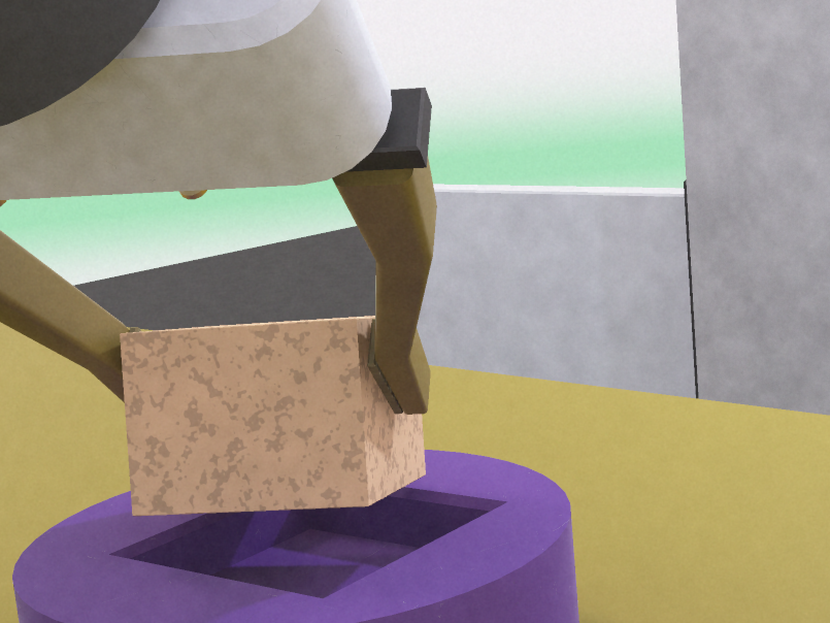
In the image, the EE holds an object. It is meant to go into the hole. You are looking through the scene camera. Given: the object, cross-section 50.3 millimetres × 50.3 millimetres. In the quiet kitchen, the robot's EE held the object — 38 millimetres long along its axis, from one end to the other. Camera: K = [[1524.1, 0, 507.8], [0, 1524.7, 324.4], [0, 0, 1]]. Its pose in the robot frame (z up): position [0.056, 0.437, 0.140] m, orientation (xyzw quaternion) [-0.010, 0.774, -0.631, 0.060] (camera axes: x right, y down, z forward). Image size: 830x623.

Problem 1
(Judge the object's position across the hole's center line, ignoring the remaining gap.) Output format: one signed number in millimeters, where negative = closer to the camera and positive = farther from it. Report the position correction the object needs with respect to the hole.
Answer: -5
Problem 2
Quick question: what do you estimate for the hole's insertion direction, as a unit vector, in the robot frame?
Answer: [0.00, 0.00, -1.00]
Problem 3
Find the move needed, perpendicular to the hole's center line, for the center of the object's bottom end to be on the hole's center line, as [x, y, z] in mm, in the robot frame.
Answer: [-5.4, 3.3, 0.0]
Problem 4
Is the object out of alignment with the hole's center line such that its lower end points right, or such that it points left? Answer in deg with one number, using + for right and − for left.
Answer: -2.5
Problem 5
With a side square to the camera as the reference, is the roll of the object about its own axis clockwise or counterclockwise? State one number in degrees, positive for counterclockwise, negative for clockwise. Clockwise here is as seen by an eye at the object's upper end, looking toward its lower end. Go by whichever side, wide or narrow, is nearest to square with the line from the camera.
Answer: -18.7
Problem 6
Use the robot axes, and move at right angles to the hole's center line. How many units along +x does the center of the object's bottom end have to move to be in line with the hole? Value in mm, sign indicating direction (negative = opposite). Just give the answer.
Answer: -5
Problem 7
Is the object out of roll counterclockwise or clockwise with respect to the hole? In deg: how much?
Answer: counterclockwise, 25.9°
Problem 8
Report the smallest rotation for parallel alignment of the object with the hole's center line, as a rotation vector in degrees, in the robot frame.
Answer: [-10, 0, 0]
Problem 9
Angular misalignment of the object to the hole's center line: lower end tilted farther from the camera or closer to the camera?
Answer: closer
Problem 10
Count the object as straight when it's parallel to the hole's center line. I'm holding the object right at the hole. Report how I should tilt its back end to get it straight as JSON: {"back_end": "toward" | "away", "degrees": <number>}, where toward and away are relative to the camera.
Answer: {"back_end": "toward", "degrees": 10.2}
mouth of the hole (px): (312, 527)
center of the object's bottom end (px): (288, 494)
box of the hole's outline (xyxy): [121, 475, 495, 593]
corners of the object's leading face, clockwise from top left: (132, 516), (220, 484), (425, 475), (368, 506)
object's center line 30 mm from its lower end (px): (278, 358)
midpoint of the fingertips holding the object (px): (284, 394)
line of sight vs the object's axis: 83.3°
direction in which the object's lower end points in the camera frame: [0.06, 1.00, 0.02]
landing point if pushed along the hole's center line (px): (291, 523)
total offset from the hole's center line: 6 mm
